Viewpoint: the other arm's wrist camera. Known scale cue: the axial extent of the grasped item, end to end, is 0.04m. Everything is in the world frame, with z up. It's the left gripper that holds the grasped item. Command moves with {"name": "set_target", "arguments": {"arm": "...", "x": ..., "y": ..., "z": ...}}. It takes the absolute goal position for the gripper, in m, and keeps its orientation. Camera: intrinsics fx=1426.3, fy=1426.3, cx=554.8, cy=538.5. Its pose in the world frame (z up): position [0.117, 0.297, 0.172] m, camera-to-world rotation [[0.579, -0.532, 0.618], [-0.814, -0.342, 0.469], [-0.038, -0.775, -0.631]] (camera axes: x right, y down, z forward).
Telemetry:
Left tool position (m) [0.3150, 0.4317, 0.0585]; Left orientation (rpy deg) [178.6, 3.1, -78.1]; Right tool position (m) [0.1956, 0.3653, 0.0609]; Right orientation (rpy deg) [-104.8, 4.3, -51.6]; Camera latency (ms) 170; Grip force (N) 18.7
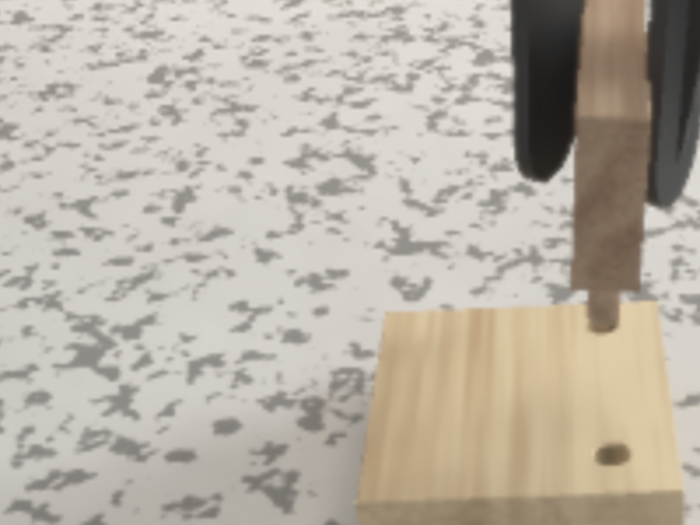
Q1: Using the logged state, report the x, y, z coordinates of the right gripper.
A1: [0.1956, 0.3653, 0.0609]

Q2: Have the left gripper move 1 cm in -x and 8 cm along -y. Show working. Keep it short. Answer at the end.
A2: Now at [0.3150, 0.4317, 0.0585]
Move by [-0.0100, -0.0800, 0.0000]
x: 0.3150 - 0.0100 = 0.3050
y: 0.4317 - 0.0800 = 0.3517
z: 0.0585 + 0.0000 = 0.0585
So: {"name": "set_target", "arguments": {"arm": "left", "x": 0.3050, "y": 0.3517, "z": 0.0585}}
